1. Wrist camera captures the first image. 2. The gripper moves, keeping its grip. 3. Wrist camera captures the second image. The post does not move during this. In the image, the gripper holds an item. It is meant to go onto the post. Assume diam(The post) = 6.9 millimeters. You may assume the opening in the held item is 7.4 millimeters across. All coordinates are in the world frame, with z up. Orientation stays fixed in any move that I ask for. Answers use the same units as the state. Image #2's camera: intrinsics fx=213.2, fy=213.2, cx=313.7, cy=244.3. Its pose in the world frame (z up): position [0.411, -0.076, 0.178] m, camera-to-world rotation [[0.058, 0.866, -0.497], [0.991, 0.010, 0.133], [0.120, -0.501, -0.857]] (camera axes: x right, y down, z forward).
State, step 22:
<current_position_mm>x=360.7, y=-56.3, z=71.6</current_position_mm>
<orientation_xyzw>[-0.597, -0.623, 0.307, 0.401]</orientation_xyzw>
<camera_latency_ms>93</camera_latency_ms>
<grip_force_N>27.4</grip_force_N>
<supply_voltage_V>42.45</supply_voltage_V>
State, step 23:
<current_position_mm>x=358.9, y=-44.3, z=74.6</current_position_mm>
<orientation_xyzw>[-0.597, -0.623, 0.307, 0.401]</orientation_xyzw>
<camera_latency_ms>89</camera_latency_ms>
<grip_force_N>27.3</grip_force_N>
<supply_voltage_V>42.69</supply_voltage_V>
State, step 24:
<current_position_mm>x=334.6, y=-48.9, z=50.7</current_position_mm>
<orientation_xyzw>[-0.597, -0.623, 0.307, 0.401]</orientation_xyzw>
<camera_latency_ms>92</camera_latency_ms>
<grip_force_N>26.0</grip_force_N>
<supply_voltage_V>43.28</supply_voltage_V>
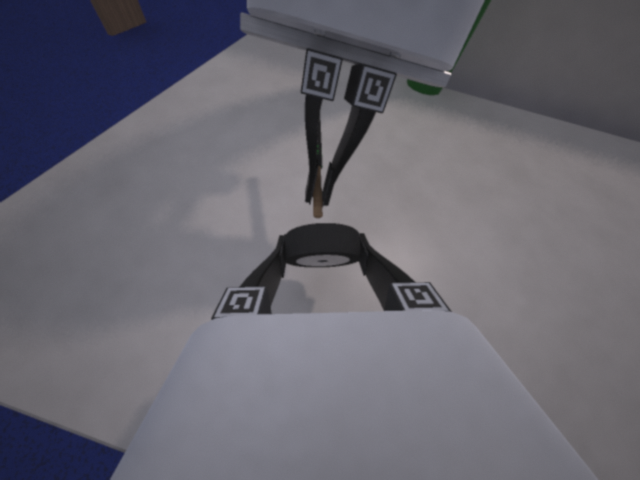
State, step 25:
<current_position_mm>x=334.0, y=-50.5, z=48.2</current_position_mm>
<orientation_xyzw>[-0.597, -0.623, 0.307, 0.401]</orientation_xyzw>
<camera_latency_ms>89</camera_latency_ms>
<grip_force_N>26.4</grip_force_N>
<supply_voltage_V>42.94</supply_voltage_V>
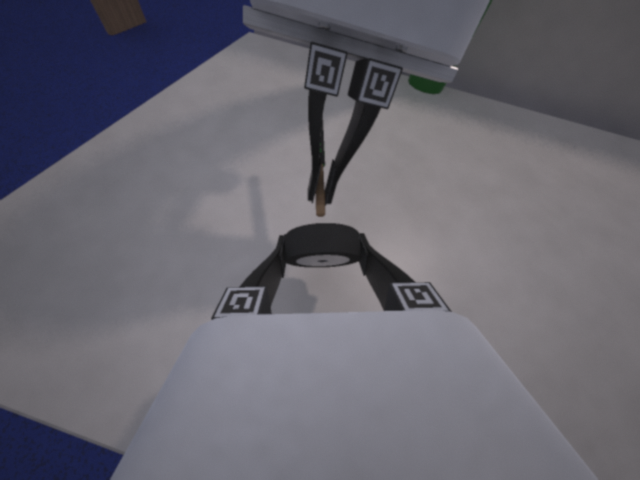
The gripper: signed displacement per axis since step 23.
x=-24.9, y=-6.2, z=-26.4
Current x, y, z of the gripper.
x=334.0, y=-50.5, z=48.2
